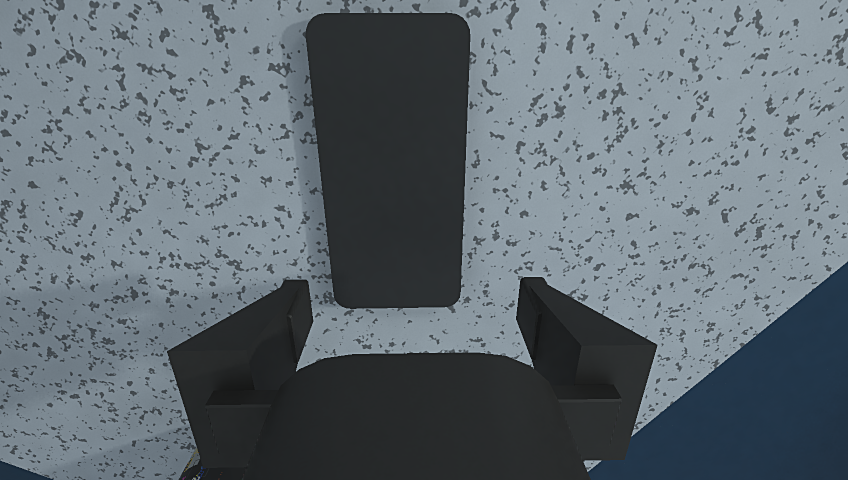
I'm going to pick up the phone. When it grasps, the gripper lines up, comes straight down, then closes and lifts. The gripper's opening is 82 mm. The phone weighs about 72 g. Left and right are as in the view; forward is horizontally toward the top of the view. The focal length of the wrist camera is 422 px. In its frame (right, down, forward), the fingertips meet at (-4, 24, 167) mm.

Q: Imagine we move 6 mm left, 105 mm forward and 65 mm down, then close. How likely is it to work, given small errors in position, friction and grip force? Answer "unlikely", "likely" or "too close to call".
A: likely

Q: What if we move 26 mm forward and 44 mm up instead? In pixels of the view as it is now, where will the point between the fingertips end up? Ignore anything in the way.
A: (414, 308)

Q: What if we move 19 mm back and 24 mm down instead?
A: (415, 307)

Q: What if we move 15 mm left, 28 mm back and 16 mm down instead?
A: (382, 332)

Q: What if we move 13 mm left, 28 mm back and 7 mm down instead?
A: (386, 346)
